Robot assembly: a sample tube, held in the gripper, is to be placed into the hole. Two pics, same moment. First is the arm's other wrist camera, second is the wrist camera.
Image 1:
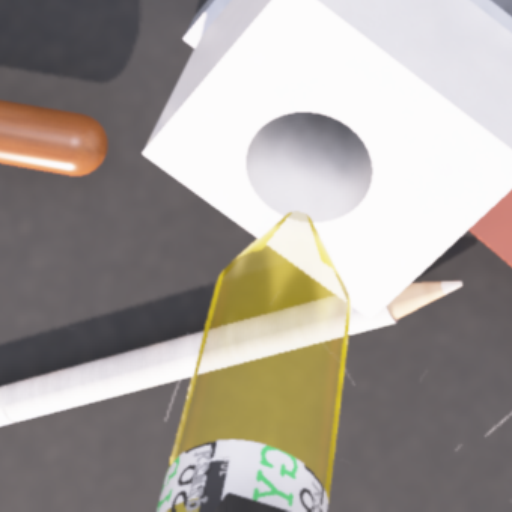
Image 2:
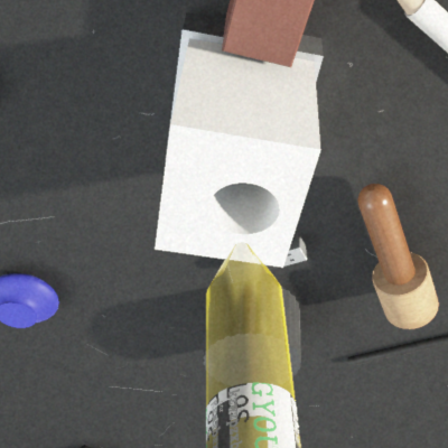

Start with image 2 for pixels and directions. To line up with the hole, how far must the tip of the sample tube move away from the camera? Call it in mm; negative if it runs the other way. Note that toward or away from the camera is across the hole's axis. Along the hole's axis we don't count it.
+0.4
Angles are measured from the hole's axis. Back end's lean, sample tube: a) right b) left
a
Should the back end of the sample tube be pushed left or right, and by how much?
Left, 5°
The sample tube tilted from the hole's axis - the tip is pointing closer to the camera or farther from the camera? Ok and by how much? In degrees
4° farther
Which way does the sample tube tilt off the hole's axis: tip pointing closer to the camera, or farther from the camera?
farther
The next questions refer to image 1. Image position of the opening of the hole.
(308, 168)
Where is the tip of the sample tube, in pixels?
(297, 223)
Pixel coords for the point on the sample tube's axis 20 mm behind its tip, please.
(279, 319)
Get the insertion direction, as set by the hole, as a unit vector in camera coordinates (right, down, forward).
[0.17, -0.43, 0.89]
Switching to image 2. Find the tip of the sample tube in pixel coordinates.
(241, 248)
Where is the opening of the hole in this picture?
(244, 209)
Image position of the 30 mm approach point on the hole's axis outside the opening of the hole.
(239, 292)
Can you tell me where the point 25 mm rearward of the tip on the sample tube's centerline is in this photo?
(245, 321)
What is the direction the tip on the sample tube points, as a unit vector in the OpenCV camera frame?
[-0.09, -0.61, 0.79]
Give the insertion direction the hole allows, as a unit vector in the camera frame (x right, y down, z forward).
[0.00, -0.65, 0.76]
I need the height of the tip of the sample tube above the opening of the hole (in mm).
15.5
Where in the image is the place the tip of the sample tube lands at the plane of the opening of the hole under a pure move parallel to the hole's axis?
(244, 208)
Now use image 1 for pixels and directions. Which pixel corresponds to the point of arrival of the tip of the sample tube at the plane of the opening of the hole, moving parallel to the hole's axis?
(310, 169)
